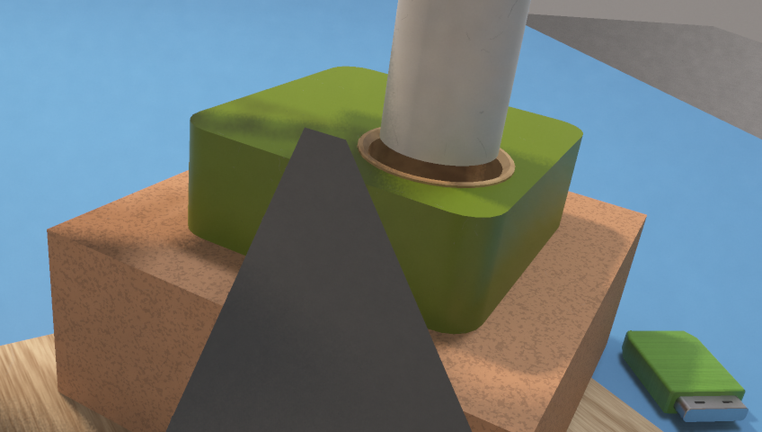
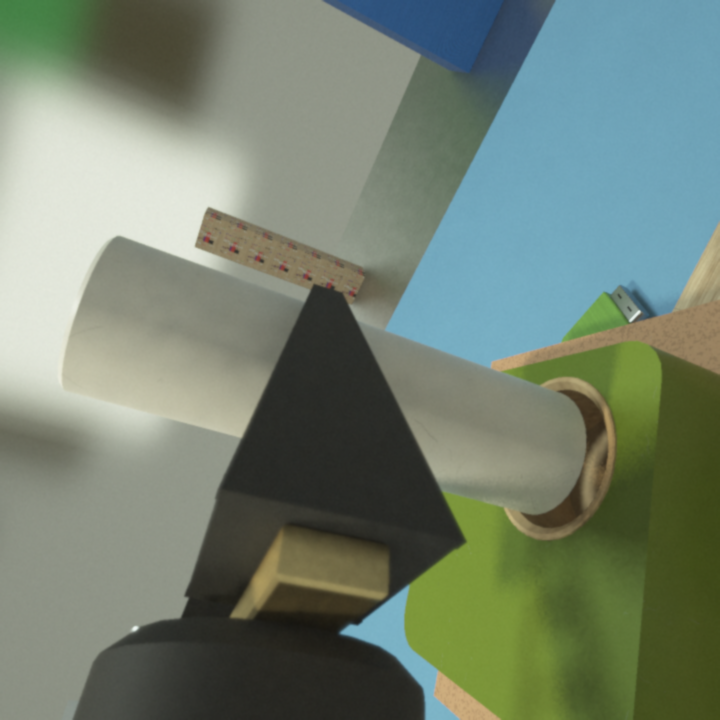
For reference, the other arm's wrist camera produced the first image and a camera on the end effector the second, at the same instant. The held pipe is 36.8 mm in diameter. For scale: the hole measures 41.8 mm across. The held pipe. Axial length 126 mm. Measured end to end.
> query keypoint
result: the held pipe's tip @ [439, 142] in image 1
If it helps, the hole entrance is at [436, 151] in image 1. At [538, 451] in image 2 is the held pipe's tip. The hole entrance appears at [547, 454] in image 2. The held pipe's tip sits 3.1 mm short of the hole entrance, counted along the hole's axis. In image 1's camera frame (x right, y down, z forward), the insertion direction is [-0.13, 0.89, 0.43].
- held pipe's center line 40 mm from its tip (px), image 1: [462, 10]
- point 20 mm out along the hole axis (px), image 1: [447, 88]
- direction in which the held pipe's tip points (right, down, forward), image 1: [-0.13, 0.89, 0.43]
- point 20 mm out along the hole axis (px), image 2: [491, 437]
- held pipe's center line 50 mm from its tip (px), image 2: [389, 404]
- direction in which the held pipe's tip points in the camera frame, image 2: [0.91, 0.30, 0.30]
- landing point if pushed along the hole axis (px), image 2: [547, 453]
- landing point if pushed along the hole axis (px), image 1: [437, 151]
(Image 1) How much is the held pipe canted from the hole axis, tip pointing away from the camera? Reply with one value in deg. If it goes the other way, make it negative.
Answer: 0
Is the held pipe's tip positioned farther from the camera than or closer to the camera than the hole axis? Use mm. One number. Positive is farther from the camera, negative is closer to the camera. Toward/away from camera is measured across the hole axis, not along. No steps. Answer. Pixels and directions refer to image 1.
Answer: 0.0
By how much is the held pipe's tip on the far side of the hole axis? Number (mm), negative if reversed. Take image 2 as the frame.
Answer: 0.1
